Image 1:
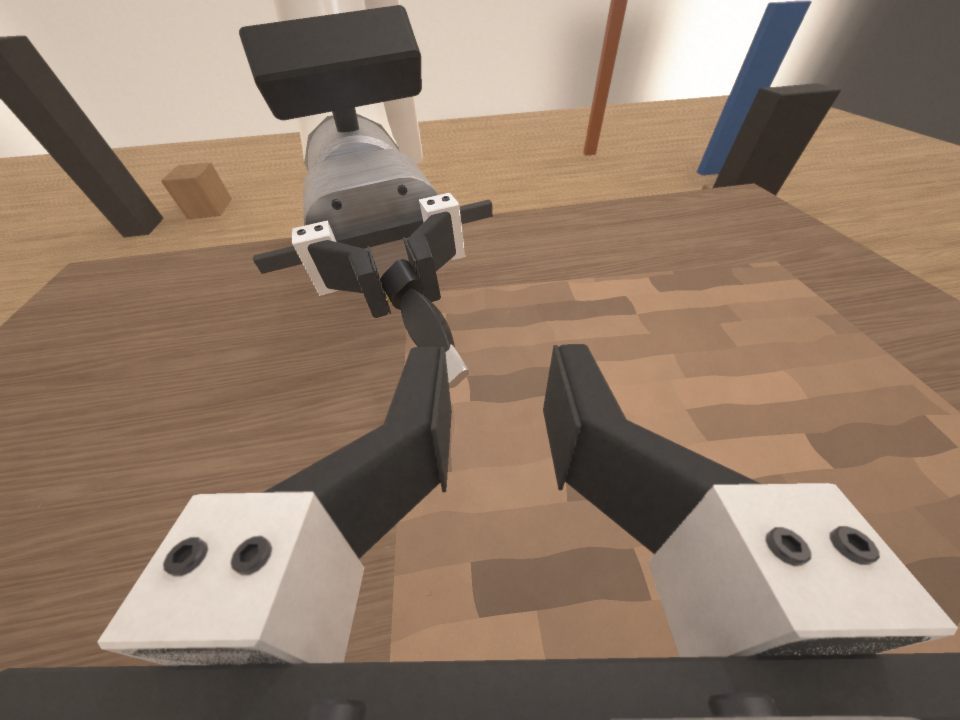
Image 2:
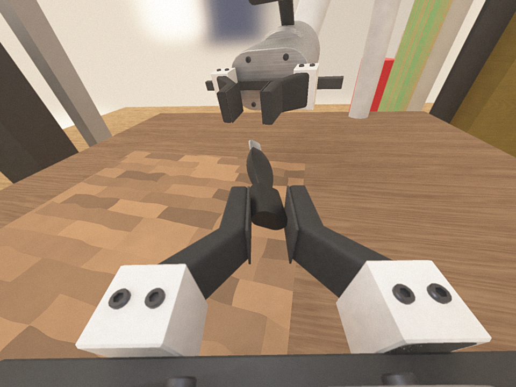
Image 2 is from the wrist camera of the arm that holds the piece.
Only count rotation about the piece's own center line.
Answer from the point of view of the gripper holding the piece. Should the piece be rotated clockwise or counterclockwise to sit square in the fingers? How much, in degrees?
31° counterclockwise
